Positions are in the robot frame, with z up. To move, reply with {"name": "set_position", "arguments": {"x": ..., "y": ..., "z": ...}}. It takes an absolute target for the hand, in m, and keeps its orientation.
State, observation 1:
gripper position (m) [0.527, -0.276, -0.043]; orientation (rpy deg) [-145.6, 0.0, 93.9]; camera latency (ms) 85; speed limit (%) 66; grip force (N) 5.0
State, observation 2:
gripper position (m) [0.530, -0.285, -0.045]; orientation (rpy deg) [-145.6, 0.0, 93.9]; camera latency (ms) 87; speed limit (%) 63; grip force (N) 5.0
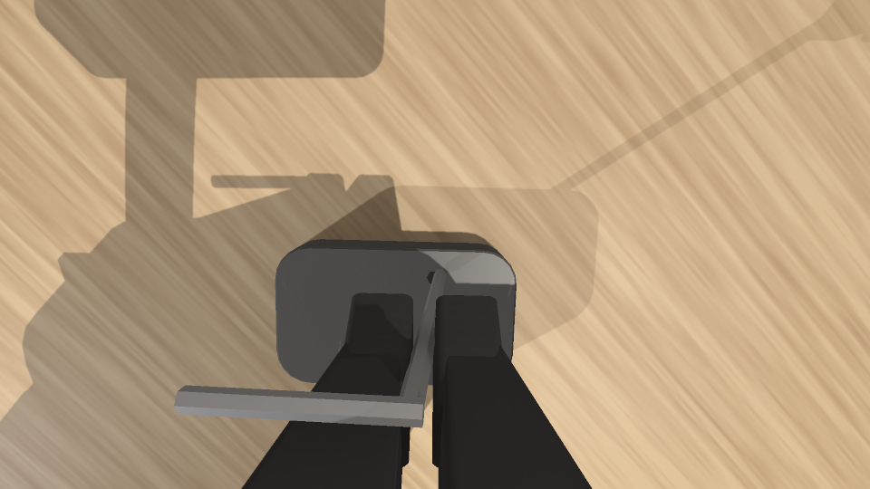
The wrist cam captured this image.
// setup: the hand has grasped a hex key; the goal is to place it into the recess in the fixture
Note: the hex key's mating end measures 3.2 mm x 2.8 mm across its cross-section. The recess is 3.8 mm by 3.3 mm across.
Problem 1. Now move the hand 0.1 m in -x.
{"name": "set_position", "arguments": {"x": 0.430, "y": -0.285, "z": -0.045}}
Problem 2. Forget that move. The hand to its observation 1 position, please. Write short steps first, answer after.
Now at [0.530, -0.285, -0.045]
Move by [-0.003, 0.009, 0.002]
x: 0.530 - 0.003 = 0.527
y: -0.285 + 0.009 = -0.276
z: -0.045 + 0.002 = -0.043
So: {"name": "set_position", "arguments": {"x": 0.527, "y": -0.276, "z": -0.043}}
